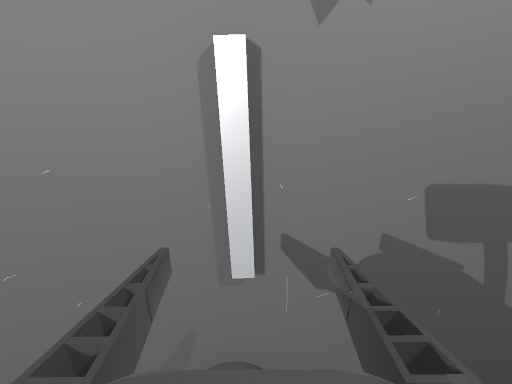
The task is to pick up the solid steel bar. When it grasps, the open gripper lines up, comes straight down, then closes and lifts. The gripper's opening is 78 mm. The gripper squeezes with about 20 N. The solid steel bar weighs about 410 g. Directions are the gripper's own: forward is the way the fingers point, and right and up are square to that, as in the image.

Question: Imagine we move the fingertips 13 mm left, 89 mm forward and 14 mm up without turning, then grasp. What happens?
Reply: It's held firmly, and lifts cleanly.
